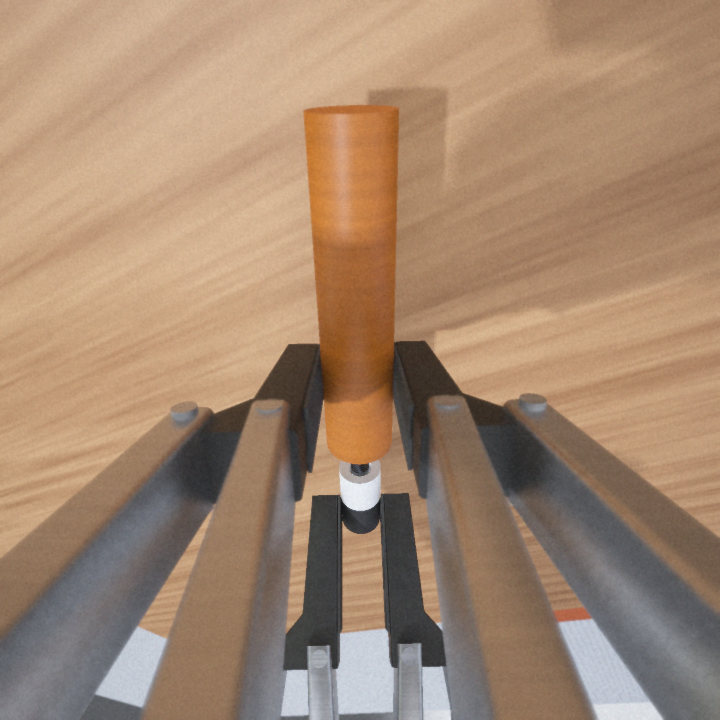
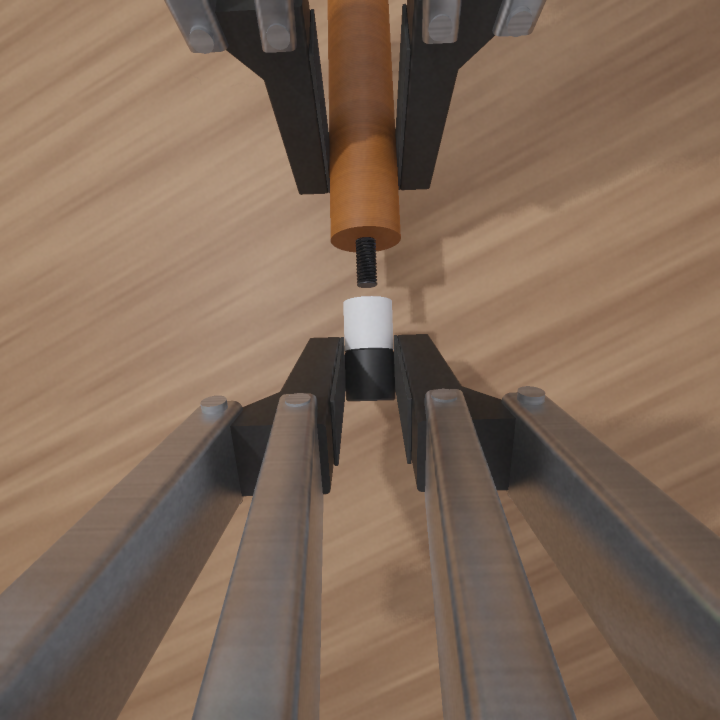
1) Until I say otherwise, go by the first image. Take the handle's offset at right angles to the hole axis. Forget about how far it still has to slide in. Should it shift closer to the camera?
No
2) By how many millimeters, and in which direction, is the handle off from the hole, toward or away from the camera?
3.7 mm toward the camera
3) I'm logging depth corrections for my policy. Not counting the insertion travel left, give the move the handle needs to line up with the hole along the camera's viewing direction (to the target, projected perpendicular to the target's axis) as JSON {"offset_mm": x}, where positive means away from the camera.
{"offset_mm": 3.7}
